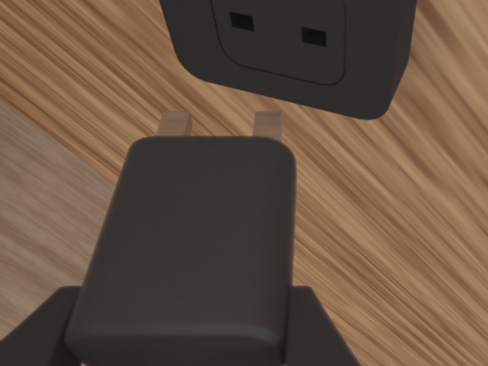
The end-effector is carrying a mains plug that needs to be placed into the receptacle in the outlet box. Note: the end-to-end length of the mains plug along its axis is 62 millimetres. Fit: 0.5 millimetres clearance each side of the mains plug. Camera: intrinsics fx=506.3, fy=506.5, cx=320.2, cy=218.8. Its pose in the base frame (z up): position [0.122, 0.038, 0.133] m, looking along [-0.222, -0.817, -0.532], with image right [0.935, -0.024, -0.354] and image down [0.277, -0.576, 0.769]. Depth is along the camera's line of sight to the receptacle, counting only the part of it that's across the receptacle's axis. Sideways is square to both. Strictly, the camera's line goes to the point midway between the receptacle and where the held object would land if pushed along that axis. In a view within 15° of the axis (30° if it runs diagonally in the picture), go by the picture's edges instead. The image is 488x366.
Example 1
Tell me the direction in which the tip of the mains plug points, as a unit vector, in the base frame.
[-0.36, -0.06, -0.93]
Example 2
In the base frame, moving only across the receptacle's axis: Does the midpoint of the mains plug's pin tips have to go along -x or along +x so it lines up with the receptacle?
-x
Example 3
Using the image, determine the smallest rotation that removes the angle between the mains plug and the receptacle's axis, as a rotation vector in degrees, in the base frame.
[4, -21, 0]
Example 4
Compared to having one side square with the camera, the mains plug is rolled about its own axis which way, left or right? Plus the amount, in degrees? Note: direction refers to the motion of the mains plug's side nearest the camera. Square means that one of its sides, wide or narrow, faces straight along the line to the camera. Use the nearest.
Left, 16°
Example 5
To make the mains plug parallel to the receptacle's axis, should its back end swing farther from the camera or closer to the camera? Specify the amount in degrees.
Farther, 15°
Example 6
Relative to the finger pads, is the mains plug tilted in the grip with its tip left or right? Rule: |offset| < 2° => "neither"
neither
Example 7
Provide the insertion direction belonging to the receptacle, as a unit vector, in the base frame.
[0.00, 0.00, -1.00]
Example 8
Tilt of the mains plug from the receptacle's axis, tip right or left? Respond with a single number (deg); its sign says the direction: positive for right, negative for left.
-15
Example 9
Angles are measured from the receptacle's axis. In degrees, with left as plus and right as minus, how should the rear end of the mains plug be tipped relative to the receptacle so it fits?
+15°
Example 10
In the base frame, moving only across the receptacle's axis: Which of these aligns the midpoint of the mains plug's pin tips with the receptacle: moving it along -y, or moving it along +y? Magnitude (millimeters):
+y, 0.7 mm
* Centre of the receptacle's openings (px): (277, 29)
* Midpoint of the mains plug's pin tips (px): (223, 116)
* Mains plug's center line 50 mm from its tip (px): (190, 296)
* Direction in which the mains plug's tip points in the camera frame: [0.00, -0.78, 0.63]
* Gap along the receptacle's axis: 35.7 mm
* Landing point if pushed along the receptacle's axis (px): (281, 32)
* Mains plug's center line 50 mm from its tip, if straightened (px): (104, 290)
